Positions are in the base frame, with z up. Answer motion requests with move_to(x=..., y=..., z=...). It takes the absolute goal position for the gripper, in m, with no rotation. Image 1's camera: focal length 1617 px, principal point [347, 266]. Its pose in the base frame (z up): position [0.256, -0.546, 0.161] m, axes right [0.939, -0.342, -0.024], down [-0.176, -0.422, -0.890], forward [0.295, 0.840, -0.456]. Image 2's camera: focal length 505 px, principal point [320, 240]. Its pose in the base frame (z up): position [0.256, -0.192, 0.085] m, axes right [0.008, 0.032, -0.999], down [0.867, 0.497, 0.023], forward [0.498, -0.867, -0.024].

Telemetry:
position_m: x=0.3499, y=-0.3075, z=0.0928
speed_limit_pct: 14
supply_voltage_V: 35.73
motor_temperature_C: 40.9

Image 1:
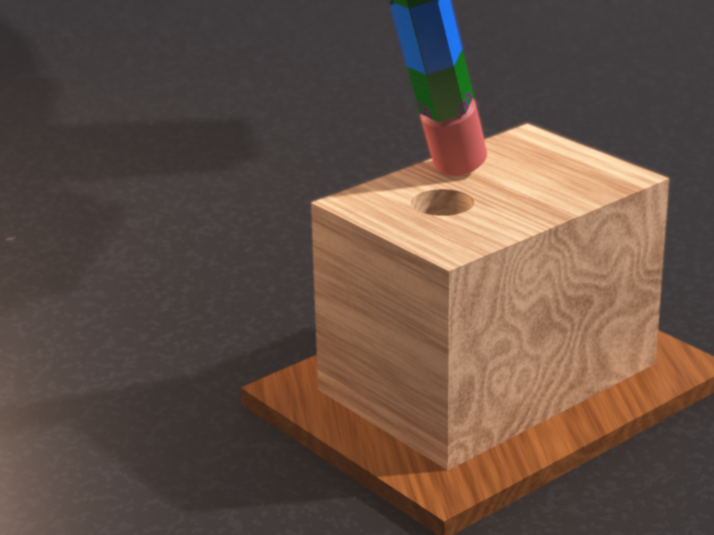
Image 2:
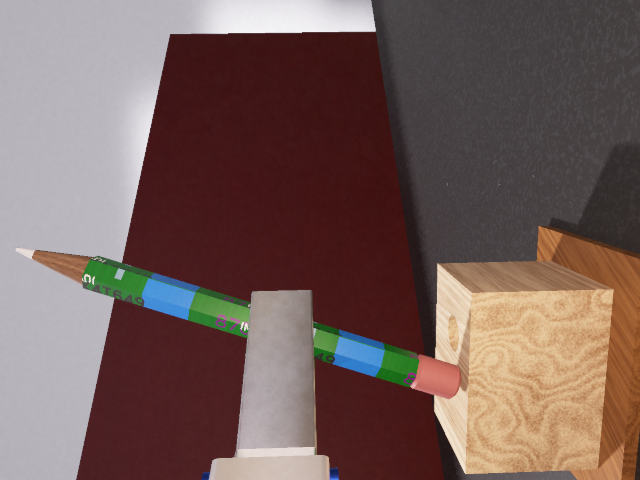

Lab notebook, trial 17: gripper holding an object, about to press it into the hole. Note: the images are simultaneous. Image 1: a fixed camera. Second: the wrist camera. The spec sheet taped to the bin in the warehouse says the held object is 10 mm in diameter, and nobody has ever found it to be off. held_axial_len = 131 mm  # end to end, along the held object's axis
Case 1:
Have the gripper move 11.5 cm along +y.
move_to(x=0.3499, y=-0.1925, z=0.0928)
